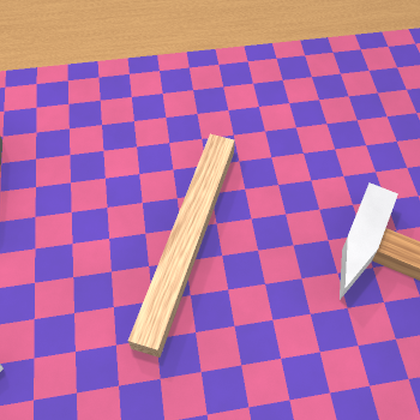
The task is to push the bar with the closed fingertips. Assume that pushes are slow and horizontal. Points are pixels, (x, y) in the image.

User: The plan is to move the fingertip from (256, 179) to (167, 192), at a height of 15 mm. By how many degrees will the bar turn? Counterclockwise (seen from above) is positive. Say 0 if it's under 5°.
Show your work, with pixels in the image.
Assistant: In the image, it goes mostly left.
The center of mass is at (187, 235).
The push's line passes above the center of mass.
Pushing left, above the center of mass, turns it counterclockwise.
Answer: 24
